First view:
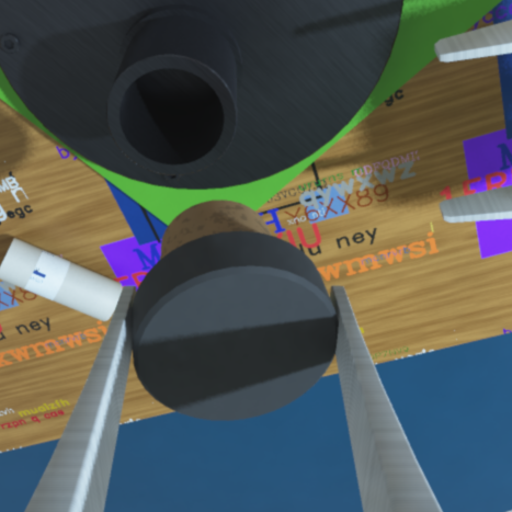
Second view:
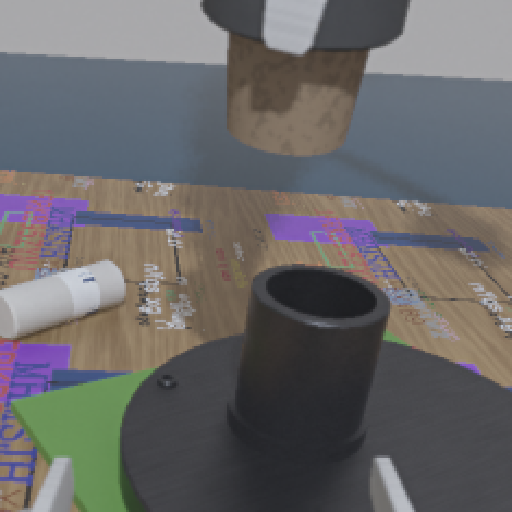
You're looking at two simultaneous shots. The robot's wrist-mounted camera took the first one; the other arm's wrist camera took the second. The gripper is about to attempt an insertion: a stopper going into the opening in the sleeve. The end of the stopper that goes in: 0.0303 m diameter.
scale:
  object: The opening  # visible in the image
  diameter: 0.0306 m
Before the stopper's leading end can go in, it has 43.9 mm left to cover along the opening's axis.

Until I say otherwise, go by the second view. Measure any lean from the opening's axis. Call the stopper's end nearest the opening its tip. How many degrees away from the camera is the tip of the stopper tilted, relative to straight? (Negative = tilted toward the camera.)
8.1°
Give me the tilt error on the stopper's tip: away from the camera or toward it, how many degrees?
Away from the camera, 8.1°
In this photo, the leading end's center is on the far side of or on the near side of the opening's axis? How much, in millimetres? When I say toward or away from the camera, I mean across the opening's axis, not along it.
near side, 12 mm
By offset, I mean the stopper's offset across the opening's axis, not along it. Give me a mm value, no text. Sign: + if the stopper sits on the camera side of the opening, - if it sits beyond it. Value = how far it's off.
12
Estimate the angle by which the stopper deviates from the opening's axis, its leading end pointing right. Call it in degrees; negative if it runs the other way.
0.2
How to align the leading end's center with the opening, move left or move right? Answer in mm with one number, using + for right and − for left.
15
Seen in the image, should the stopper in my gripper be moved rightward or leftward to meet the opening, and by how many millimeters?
Rightward, 15 mm
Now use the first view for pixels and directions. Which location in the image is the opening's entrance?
(171, 118)
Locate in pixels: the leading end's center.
(216, 247)
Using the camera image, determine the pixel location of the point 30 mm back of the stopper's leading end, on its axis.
(233, 328)
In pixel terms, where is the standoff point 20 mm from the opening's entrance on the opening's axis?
(166, 150)
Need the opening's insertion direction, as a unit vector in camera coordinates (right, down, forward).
[0.00, -0.56, 0.83]
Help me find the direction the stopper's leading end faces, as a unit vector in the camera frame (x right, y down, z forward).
[-0.14, -0.55, 0.82]
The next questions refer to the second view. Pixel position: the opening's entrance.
(321, 292)
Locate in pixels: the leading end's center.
(286, 129)
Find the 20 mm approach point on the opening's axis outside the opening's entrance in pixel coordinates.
(334, 222)
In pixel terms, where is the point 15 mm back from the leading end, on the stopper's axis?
(295, 62)
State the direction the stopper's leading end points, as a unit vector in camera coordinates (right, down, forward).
[-0.08, 0.76, 0.65]
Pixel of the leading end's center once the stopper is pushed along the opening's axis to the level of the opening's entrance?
(260, 302)
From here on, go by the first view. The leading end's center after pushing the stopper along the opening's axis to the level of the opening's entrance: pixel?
(218, 162)
